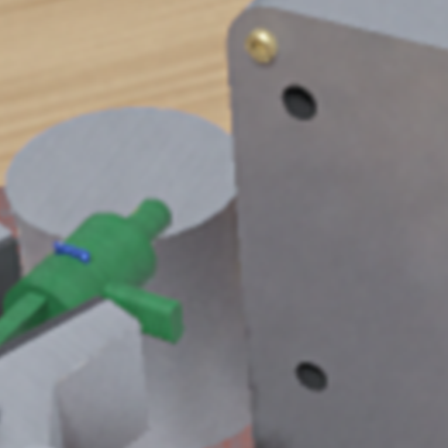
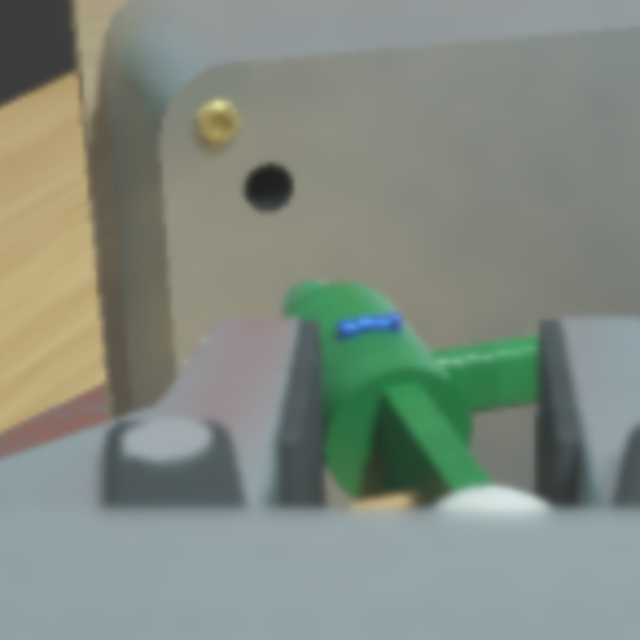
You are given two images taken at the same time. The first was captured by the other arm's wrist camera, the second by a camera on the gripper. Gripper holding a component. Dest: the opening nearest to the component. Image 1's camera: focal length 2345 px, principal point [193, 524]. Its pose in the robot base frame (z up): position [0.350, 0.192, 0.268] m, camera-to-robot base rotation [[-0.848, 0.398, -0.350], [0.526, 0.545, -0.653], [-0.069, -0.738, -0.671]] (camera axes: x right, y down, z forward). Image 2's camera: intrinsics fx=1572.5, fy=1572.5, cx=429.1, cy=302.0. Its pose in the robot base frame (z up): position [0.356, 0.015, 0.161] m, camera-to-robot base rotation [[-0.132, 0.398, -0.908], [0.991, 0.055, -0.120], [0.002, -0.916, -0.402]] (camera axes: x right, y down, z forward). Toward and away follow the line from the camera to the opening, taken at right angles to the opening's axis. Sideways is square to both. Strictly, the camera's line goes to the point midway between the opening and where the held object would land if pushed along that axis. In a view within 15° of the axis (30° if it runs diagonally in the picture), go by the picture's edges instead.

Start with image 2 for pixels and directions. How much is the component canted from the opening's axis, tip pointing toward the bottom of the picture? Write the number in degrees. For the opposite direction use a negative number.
0
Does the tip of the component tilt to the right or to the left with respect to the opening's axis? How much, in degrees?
right, 1 deg
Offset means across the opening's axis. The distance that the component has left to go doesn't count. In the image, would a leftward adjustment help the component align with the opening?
No
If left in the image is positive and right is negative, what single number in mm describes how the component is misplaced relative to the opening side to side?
+3.8 mm
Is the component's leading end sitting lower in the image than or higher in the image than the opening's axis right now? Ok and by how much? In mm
lower, 0.3 mm
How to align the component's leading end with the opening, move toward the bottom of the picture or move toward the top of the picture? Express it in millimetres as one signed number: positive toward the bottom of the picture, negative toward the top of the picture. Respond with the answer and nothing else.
-0.3
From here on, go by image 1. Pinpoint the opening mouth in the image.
[299, 102]
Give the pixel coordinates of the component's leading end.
[157, 212]
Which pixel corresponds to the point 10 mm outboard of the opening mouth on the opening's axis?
[259, 143]
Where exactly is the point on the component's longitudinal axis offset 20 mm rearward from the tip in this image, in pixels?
[62, 304]
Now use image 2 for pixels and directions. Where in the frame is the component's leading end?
[308, 304]
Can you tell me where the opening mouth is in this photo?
[269, 188]
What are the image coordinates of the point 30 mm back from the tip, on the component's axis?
[428, 480]
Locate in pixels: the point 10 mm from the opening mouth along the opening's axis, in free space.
[296, 222]
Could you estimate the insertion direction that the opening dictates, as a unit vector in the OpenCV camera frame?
[-0.34, -0.38, 0.86]
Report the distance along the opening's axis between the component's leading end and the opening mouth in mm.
27.5 mm
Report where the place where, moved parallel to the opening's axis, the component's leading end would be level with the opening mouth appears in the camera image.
[231, 195]
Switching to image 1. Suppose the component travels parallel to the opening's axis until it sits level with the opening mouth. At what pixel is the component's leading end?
[273, 98]
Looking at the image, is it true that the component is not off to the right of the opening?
Yes
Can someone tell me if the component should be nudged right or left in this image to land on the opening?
It should be nudged right.
